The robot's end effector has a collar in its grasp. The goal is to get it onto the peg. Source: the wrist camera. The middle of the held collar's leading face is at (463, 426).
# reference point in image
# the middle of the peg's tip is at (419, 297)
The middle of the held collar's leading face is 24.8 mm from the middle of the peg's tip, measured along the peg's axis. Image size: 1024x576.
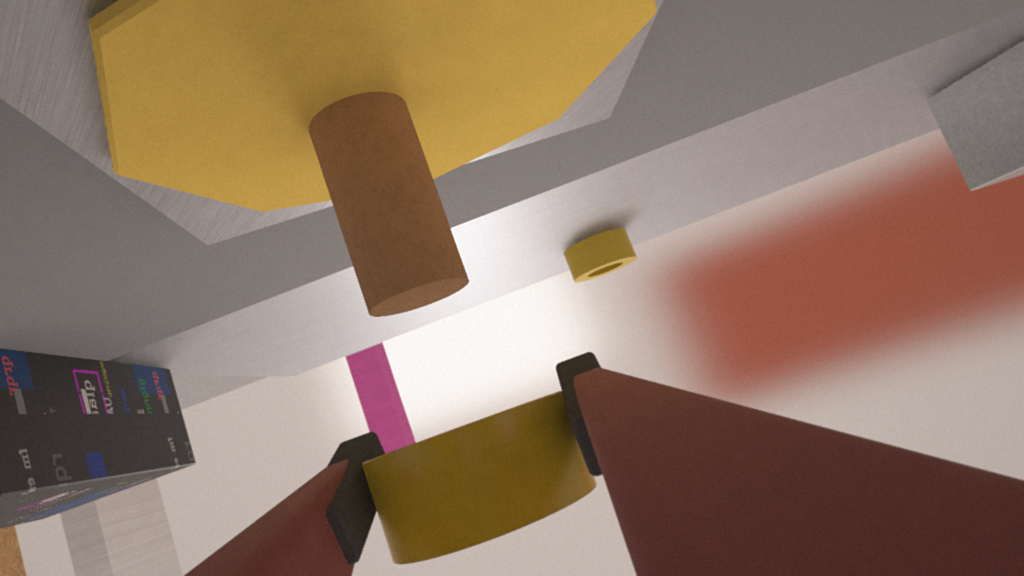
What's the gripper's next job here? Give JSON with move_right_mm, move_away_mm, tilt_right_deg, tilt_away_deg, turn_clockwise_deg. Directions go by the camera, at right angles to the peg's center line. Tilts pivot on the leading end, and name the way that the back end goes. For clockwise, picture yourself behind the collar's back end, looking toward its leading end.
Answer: {"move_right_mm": 0.0, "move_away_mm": 0.0, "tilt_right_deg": 0, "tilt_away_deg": 0, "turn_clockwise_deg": 0}
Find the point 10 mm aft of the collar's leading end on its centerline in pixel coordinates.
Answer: (482, 479)
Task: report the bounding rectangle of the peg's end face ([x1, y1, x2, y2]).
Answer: [368, 277, 468, 316]
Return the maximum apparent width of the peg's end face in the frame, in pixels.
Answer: 106
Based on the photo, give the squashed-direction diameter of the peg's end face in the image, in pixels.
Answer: 21
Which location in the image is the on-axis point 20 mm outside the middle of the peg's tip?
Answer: (455, 400)
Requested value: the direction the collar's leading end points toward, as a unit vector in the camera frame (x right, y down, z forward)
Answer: [-0.34, -0.93, 0.15]
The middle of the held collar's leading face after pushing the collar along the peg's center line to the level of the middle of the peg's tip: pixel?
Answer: (419, 297)
